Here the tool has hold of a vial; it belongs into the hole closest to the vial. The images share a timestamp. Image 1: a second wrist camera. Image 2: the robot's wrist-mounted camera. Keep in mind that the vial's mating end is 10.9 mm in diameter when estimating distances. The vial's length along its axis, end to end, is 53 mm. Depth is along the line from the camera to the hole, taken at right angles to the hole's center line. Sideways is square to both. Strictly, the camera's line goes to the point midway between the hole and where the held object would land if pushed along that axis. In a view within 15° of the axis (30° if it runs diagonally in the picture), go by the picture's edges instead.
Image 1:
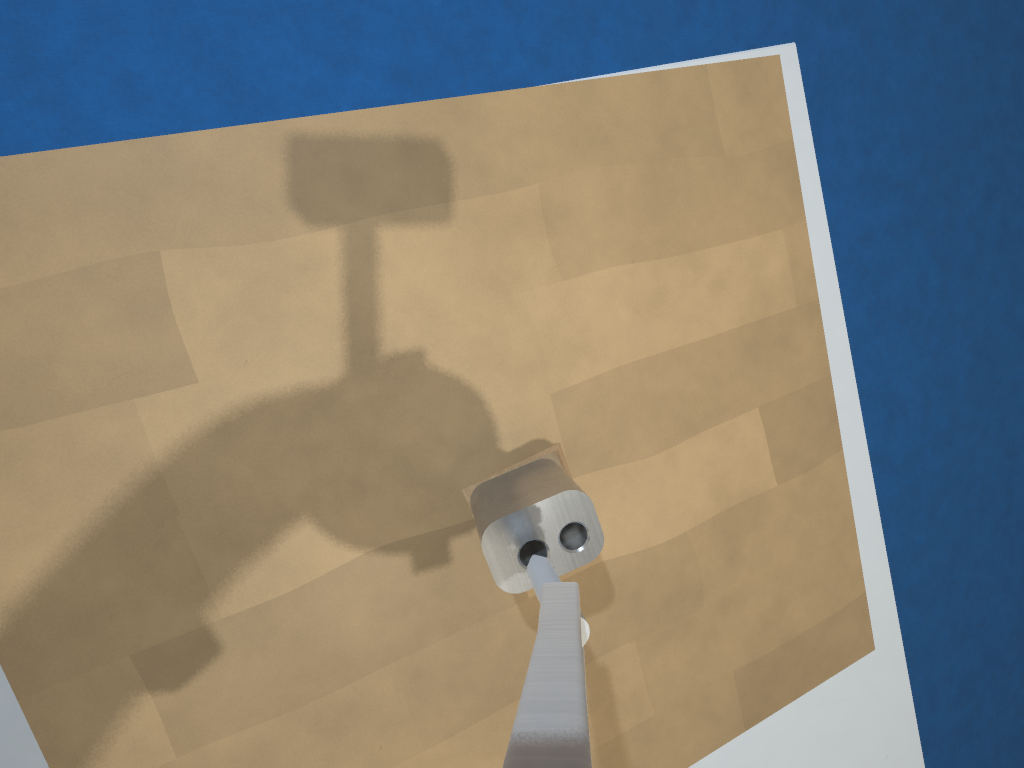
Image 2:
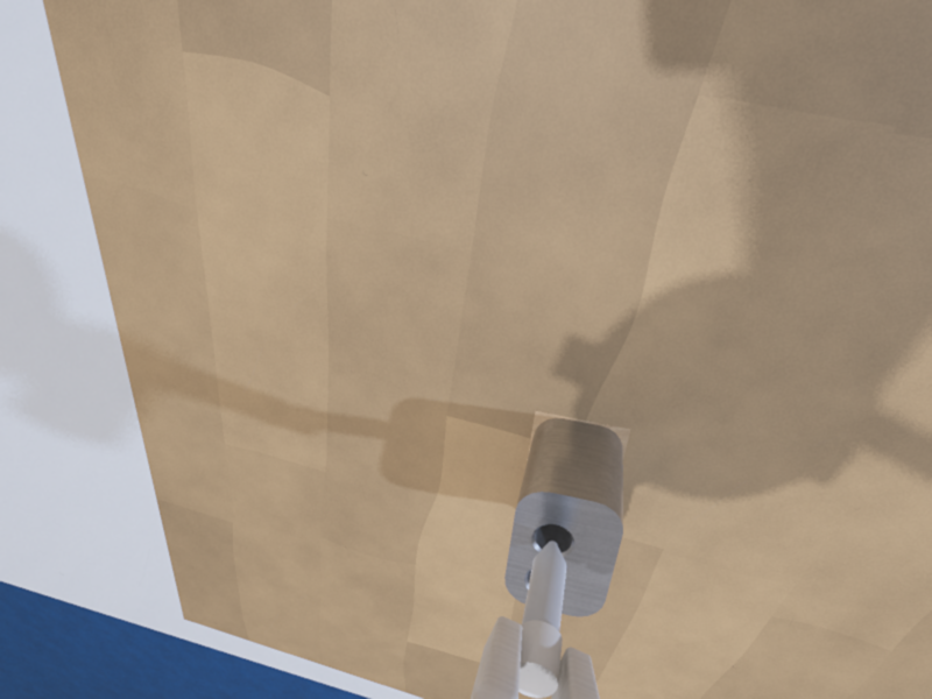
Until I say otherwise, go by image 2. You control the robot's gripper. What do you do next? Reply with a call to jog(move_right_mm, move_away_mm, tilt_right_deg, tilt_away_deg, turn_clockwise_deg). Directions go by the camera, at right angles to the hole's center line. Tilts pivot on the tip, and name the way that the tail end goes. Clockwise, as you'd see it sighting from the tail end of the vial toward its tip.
jog(-0.1, 0.4, 0, 0, 0)

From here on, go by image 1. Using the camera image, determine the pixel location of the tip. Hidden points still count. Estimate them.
(534, 557)

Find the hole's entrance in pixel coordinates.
(534, 555)

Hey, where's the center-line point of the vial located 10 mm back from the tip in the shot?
(539, 569)

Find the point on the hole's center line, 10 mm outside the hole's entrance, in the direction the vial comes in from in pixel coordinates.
(539, 566)

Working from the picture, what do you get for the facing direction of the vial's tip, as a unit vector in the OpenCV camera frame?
[-0.17, -0.12, 0.98]

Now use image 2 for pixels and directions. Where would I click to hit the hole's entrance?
(552, 541)

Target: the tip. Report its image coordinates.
(552, 544)

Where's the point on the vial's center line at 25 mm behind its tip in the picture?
(544, 600)

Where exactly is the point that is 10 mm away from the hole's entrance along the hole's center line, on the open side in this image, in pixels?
(550, 561)

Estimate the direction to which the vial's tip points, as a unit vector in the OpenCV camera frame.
[0.23, -0.41, 0.88]

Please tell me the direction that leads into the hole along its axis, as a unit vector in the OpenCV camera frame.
[0.22, -0.41, 0.88]

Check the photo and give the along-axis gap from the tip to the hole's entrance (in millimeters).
2

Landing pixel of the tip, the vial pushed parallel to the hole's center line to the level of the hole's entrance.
(553, 540)

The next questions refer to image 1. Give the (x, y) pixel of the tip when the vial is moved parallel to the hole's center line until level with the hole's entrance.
(533, 555)
